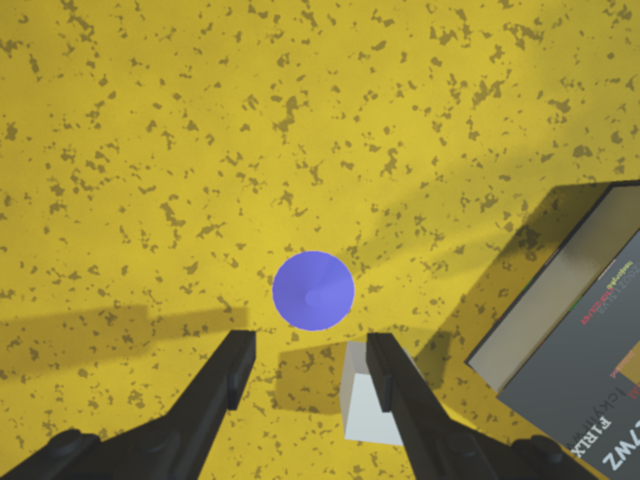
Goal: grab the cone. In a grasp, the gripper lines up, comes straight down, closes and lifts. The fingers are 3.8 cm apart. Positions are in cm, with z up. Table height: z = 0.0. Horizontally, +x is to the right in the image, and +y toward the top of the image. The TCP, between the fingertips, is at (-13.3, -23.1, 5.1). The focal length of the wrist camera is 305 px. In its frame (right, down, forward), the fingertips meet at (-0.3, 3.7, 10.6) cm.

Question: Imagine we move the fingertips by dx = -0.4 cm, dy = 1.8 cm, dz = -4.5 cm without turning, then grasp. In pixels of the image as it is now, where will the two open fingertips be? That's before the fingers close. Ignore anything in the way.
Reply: (265, 266) and (343, 268)

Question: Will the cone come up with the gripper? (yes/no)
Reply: no

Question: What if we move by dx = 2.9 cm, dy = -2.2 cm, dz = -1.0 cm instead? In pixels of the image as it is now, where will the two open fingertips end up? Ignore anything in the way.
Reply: (338, 385) and (435, 387)

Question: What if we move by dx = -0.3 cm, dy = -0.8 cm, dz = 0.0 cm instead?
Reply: (249, 365) and (357, 367)

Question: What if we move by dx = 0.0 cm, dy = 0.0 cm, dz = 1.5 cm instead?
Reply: (247, 367) and (373, 369)

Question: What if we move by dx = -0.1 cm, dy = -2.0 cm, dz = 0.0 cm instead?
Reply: (254, 399) and (360, 400)
